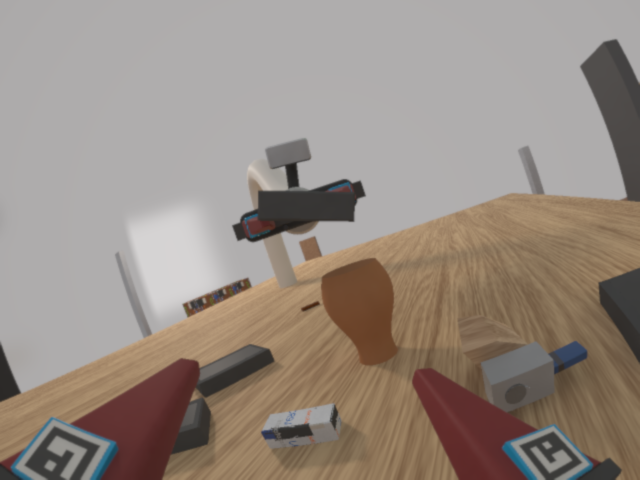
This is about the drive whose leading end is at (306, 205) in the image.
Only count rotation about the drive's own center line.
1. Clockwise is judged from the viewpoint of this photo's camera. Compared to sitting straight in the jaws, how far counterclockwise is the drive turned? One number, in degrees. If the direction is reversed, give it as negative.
-20
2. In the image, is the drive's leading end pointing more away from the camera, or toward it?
Toward
